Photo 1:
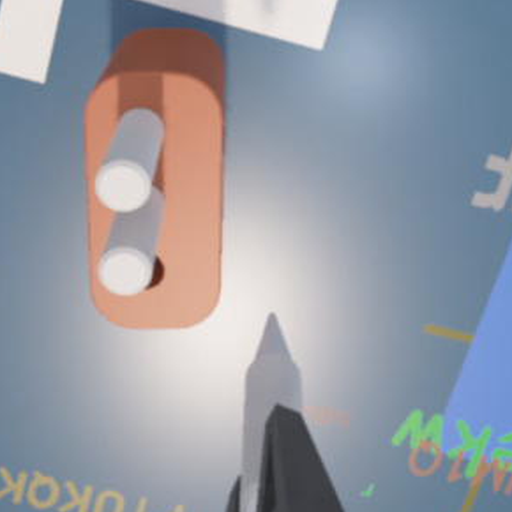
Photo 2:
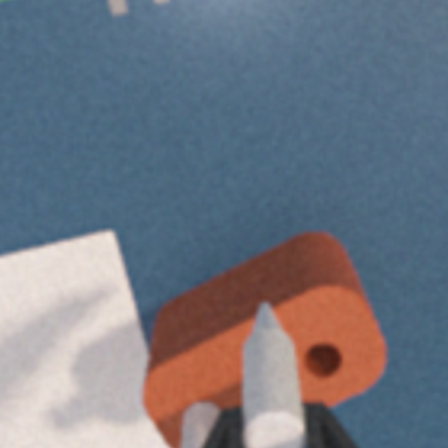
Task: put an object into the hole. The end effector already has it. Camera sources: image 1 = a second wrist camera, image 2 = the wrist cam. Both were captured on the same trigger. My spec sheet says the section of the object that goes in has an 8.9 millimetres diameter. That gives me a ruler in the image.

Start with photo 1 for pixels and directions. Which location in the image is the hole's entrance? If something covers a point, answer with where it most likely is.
[143, 270]

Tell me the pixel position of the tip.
[272, 316]

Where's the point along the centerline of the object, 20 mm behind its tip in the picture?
[273, 365]

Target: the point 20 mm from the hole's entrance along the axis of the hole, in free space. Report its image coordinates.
[135, 311]

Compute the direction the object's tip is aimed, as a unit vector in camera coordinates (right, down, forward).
[0.00, -0.27, 0.96]

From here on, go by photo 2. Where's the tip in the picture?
[264, 306]

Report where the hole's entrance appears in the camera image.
[323, 360]

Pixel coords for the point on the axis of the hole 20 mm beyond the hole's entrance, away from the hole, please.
[330, 392]

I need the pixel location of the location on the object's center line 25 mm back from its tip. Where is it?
[268, 353]

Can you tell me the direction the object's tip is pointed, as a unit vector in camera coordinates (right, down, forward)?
[0.02, -0.48, 0.88]

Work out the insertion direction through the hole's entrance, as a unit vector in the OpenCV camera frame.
[0.02, -0.44, 0.90]

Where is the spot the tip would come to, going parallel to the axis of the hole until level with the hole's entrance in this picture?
[260, 269]

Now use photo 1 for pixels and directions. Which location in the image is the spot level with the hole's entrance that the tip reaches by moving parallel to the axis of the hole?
[267, 259]

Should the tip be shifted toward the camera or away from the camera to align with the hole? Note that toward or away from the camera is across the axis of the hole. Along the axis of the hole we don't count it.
away

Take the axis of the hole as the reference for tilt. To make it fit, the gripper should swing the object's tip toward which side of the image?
Left

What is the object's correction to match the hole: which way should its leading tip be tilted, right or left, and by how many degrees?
Left, 2 degrees
